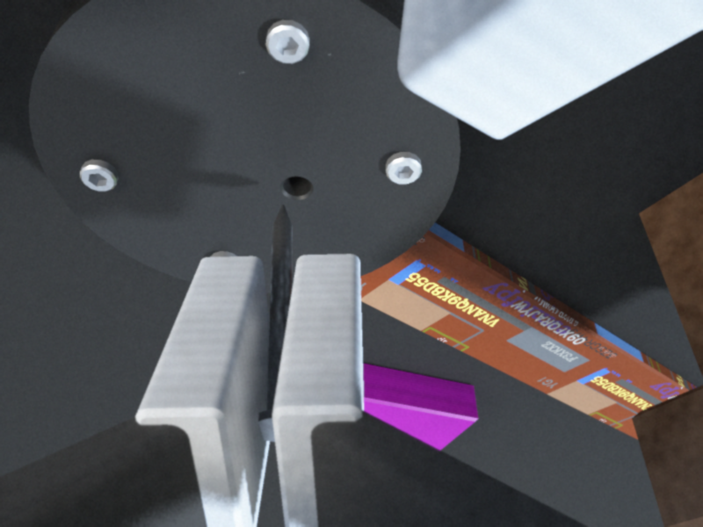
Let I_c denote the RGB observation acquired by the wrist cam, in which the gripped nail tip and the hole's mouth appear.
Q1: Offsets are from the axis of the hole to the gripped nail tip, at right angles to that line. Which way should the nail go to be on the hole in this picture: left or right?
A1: right
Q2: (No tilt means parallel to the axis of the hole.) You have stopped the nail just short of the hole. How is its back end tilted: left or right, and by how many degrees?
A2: Right, 3°
